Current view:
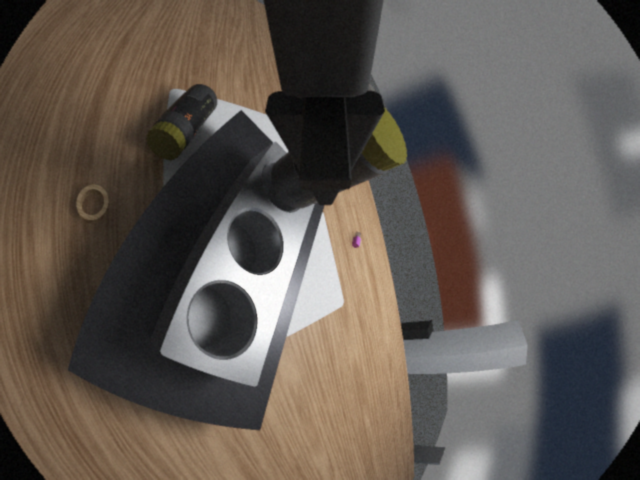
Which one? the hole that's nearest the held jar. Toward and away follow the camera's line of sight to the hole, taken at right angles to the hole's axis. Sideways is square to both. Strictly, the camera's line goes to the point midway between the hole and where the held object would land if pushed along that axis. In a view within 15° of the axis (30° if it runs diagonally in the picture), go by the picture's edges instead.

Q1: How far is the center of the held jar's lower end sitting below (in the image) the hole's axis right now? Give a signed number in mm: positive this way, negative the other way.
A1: +1.9
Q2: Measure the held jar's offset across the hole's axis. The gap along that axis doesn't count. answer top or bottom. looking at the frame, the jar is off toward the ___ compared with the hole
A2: bottom
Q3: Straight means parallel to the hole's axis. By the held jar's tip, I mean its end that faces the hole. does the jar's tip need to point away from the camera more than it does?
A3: no
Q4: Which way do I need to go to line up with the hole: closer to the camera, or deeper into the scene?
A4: Deeper into the scene.
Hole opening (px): (284, 185)
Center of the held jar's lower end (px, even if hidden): (293, 182)
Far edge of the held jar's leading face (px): (308, 174)
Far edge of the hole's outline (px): (298, 177)
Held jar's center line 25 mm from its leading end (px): (312, 171)
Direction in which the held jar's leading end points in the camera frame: [-0.67, 0.17, 0.73]
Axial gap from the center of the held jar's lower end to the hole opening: 14.7 mm
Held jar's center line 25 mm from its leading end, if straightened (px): (315, 171)
